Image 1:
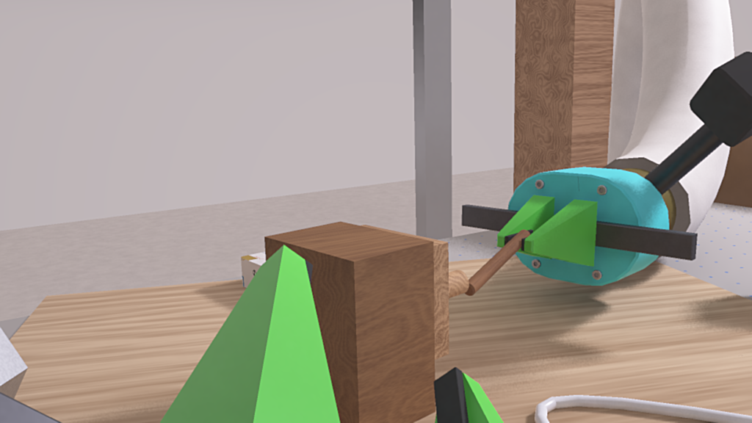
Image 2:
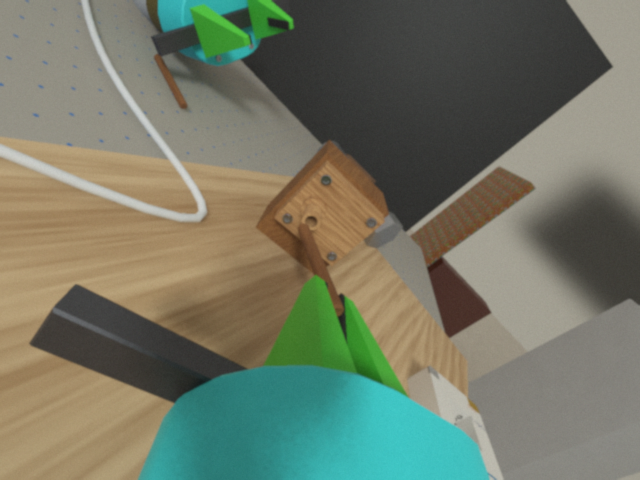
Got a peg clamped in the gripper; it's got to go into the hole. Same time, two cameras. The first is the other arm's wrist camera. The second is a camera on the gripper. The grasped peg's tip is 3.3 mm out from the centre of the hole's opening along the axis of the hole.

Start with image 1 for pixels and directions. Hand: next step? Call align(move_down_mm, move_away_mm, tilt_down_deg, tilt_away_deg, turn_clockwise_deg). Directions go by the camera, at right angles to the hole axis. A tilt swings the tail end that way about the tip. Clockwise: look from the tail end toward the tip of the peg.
align(-4.2, -0.5, 15, -9, 0)
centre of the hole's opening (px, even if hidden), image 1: (459, 281)
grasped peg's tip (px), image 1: (467, 290)
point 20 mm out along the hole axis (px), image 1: (491, 271)
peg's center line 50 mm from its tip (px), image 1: (516, 243)
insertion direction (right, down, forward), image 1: [-0.75, 0.15, -0.65]
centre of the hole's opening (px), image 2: (311, 221)
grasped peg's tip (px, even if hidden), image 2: (303, 227)
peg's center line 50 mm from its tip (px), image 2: (328, 292)
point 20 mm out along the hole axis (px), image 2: (307, 240)
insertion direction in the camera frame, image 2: [0.04, -0.48, 0.88]
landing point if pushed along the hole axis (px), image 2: (303, 224)
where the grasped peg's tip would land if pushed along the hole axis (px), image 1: (462, 292)
